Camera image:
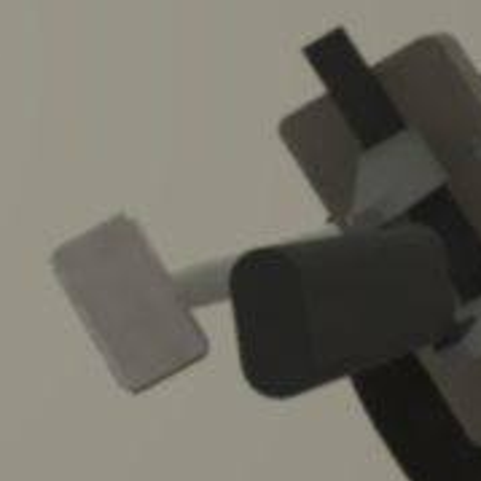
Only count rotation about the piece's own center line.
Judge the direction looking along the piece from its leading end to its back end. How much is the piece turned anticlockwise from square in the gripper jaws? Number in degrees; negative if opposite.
-22

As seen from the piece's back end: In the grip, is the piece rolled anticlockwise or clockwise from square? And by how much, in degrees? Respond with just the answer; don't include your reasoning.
Anticlockwise, 22 degrees
